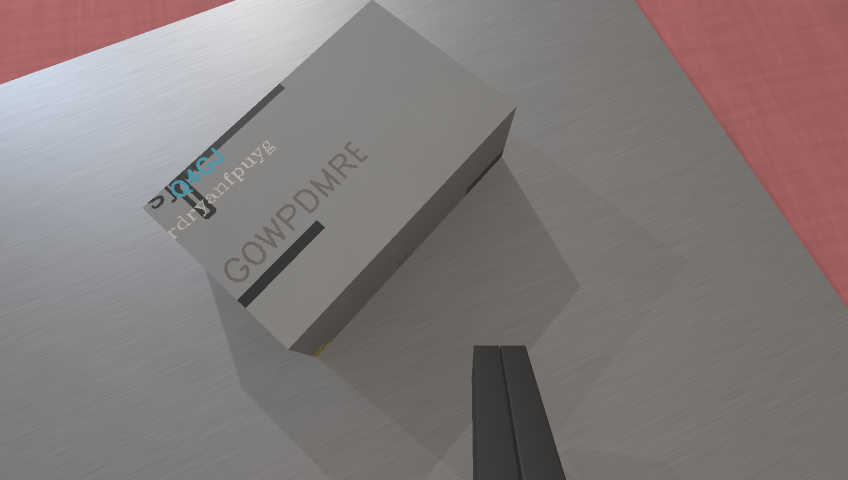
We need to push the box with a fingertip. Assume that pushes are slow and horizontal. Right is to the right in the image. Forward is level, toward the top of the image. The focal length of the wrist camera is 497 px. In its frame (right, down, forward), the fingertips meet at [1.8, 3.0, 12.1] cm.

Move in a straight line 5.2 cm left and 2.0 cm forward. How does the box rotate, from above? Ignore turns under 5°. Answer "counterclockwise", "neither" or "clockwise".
clockwise

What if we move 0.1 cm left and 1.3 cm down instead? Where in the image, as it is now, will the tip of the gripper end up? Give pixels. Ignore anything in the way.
[486, 365]

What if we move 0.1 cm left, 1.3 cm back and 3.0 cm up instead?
[517, 431]

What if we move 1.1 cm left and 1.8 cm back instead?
[452, 442]
